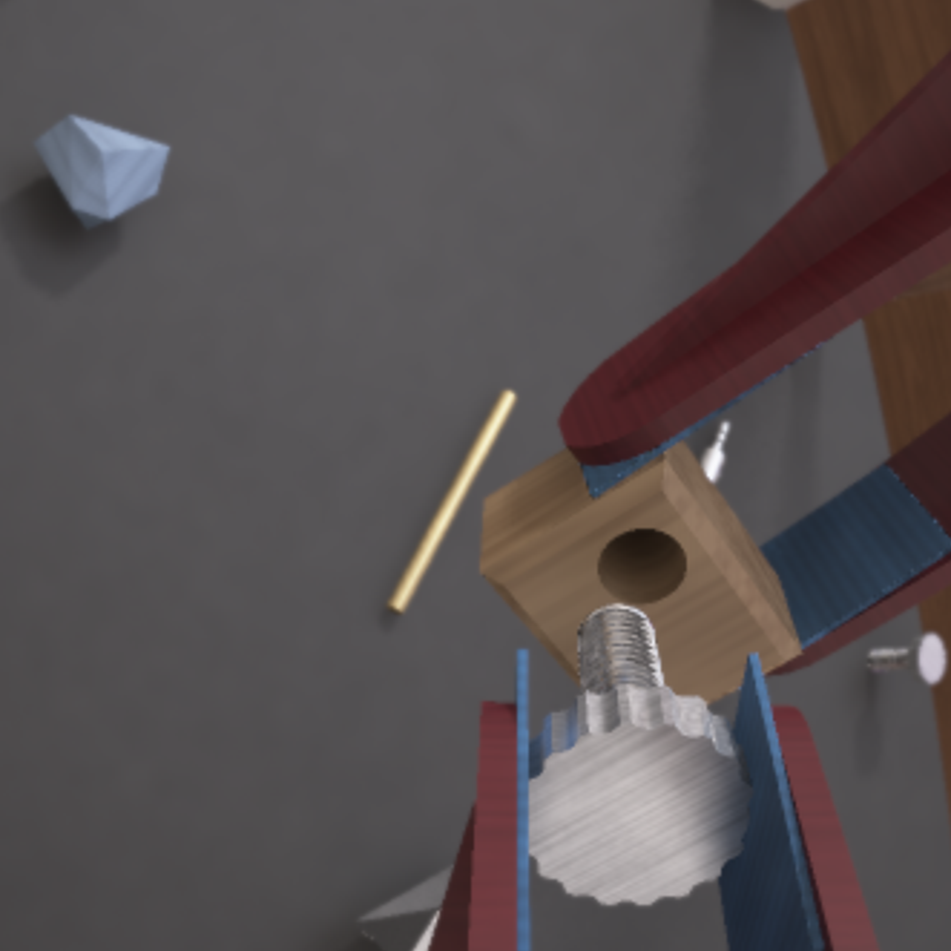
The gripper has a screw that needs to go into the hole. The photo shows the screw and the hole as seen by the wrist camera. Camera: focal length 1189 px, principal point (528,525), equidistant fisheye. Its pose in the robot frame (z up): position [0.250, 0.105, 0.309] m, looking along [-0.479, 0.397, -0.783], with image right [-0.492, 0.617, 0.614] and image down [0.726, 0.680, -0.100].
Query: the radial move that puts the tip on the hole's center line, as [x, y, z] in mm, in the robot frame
[-2.9, -0.8, 3.6]
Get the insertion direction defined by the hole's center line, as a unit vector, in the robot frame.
[-0.78, 0.00, -0.63]
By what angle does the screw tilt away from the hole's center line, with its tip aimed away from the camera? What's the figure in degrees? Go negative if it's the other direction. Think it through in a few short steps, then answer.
Tip at (616,636)
20 mm back along its center line: (629,755)
If it were straight, that would be at (629,770)
The difference has a component of 13.6 px toward the camera
At about 8.58 px/mm, that's 13.6 / 8.58 = 1.6 mm
Its rear end leans asin(1.6 / 20) = 5° that way, so its tip points away from the camera
Answer: 5
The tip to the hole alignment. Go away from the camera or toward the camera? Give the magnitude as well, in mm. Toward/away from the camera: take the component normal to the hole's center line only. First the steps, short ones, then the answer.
Tip at (616,636), hole at (642,567)
Gap along the axis ≈ 7.6 mm
Pushed straight in, it lands at (611,594)
Its miss has a component of 23.2 px away from the camera
Scale that way ≈ 7.98 px/mm
Offset = 23.2 / 7.98 = 2.9 mm
Answer: Toward, 2.9 mm
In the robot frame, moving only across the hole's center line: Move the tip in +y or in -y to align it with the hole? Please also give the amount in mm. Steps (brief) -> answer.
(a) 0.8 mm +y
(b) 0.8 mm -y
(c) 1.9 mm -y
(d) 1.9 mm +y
Move right ≈ 3.6 mm, along [-0.55, 0.49, 0.68]
Move away from the camera ≈ -2.9 mm, along [0.31, 0.87, -0.38]
y: 3.6 × 0.49 + -2.9 × 0.87 = -0.8 mm
Answer: b
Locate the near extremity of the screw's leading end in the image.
(611,603)
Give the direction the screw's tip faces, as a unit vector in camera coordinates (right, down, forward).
[0.00, -0.43, 0.90]
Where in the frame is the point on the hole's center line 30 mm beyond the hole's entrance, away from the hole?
(671,758)
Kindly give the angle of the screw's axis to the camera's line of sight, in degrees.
31°
